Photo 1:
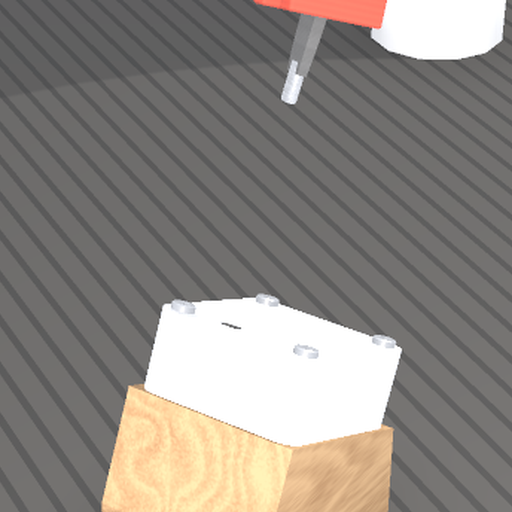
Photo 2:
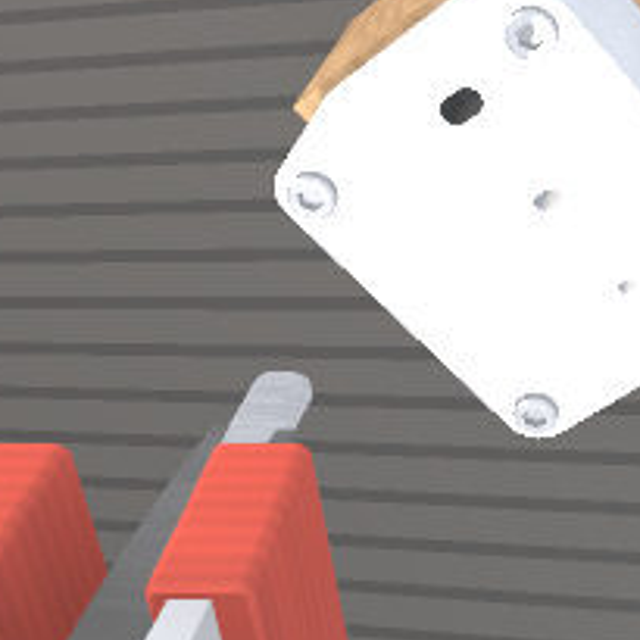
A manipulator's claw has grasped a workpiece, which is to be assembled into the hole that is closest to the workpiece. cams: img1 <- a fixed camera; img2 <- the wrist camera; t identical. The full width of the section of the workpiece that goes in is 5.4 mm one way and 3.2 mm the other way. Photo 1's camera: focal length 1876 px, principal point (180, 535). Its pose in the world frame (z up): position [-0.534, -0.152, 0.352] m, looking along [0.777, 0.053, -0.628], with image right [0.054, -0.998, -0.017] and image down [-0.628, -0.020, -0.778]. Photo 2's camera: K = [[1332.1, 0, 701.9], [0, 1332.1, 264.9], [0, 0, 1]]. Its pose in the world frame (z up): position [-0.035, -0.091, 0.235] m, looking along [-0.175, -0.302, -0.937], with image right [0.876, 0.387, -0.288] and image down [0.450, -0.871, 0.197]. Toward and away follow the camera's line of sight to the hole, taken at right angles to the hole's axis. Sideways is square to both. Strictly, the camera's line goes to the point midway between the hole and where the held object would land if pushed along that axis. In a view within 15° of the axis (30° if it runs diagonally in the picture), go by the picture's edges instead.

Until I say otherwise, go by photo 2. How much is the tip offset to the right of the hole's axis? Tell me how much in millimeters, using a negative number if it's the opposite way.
-4

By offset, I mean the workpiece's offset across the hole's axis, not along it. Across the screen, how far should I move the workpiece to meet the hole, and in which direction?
4 mm to the right

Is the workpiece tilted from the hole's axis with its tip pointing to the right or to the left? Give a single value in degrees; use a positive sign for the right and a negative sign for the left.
+2

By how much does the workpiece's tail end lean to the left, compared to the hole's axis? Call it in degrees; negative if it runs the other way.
+2

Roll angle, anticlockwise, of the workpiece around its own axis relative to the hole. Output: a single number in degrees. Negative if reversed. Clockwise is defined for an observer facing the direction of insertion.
-37

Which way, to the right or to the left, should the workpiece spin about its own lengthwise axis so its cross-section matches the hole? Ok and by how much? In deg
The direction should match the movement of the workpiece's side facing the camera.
Left, 37°

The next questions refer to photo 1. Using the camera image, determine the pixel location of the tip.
(288, 102)

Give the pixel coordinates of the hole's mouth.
(231, 325)

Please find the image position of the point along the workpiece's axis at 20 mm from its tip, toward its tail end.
(311, 25)

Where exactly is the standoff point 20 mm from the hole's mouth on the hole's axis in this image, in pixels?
(248, 254)

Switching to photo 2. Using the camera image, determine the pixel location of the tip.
(286, 383)

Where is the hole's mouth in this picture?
(461, 106)

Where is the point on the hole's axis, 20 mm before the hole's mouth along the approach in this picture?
(429, 180)

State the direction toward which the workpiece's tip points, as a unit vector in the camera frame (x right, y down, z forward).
[0.09, -0.56, 0.82]

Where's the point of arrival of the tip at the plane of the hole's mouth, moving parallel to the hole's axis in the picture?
(428, 95)

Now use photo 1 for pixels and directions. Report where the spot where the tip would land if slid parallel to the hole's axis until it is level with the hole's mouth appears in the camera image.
(231, 329)

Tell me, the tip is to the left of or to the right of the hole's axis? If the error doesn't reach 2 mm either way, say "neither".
neither
